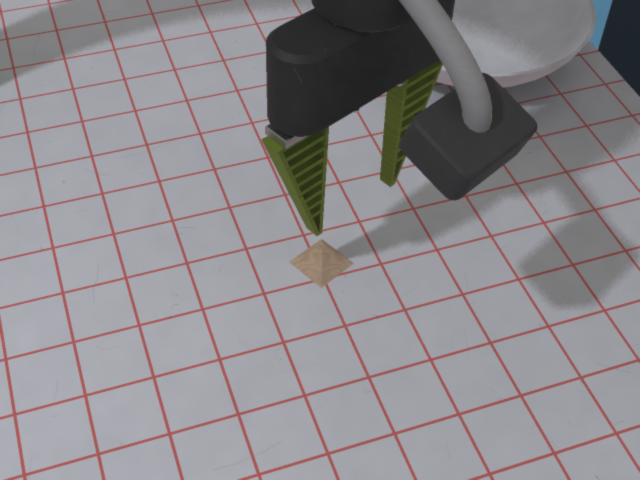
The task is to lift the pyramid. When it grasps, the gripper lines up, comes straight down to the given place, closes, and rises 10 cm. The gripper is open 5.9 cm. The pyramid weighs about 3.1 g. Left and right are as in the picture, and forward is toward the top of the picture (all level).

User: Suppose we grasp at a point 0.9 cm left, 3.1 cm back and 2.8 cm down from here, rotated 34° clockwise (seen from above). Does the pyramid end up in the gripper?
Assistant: No.
